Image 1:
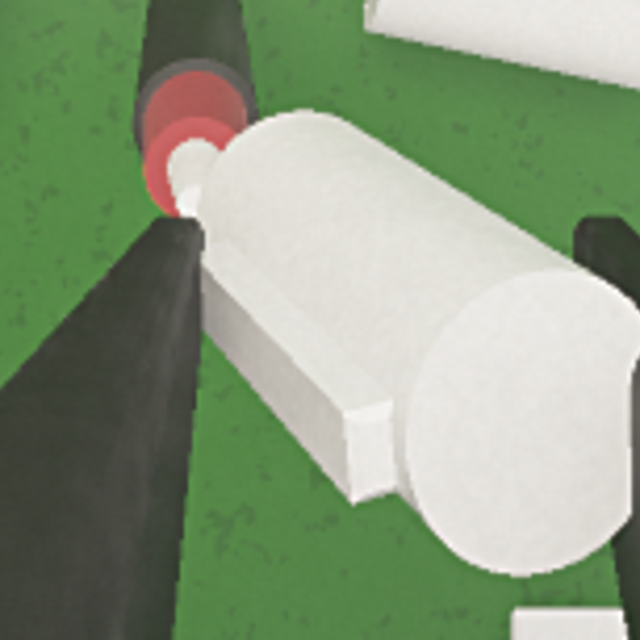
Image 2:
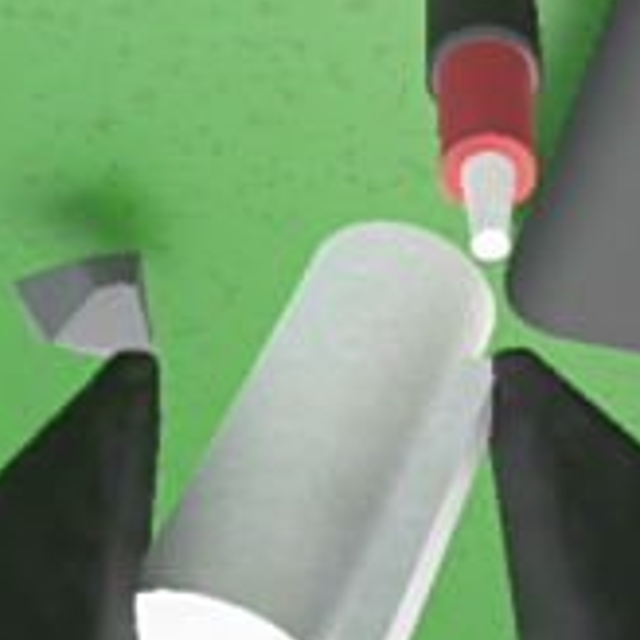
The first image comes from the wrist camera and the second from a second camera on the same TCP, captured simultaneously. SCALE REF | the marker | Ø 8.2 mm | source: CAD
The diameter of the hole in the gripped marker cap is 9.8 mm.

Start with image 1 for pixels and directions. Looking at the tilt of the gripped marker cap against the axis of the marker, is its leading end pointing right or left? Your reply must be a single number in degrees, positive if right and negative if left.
-16
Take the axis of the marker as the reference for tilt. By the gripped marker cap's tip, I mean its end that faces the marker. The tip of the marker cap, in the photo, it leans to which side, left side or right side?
left
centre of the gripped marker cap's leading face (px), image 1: (294, 217)
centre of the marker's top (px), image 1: (196, 204)
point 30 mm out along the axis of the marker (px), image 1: (198, 378)
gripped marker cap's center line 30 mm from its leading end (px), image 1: (497, 385)
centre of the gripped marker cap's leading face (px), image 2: (402, 294)
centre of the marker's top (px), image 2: (490, 245)
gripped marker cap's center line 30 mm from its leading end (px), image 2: (247, 611)
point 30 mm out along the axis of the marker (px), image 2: (497, 561)
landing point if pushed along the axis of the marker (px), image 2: (404, 247)
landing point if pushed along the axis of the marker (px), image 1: (290, 194)
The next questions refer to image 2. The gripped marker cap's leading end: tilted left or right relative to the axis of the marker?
right
